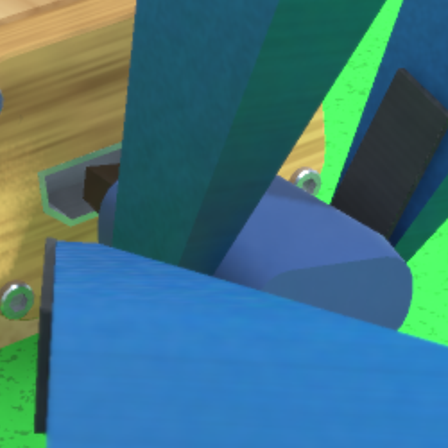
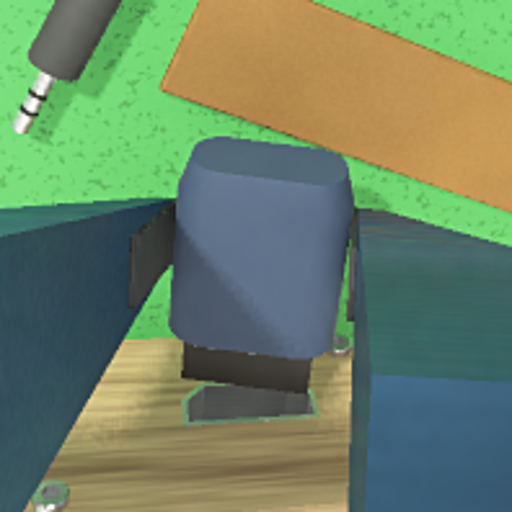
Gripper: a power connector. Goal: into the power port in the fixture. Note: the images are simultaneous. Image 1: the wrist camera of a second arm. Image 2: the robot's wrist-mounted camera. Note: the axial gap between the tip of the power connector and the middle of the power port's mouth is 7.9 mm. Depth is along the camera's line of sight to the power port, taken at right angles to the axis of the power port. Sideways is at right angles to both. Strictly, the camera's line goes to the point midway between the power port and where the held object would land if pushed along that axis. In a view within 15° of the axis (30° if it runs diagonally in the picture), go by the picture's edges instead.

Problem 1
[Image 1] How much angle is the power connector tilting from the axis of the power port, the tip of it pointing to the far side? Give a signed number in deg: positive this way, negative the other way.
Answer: 0
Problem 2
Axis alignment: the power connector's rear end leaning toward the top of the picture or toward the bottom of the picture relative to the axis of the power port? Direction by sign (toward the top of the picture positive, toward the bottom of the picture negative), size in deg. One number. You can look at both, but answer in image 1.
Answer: 0
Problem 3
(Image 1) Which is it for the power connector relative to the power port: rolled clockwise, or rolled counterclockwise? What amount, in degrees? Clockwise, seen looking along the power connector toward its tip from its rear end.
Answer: 14° clockwise
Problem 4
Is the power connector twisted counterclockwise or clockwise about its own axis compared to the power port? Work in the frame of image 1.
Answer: Clockwise
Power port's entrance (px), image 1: (113, 177)
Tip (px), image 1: (148, 185)
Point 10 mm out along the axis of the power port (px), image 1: (149, 201)
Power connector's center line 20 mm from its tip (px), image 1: (226, 238)
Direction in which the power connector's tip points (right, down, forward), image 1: [-0.45, -0.25, 0.86]
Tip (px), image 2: (247, 371)
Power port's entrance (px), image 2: (249, 400)
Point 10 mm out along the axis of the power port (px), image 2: (254, 357)
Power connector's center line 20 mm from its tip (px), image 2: (257, 278)
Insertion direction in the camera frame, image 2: [-0.11, 0.91, 0.39]
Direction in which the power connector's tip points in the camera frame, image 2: [-0.12, 0.91, 0.39]
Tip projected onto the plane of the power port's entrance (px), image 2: (243, 406)
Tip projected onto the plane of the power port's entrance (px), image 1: (119, 166)
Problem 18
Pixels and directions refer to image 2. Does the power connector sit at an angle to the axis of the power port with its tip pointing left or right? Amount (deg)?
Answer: 0°
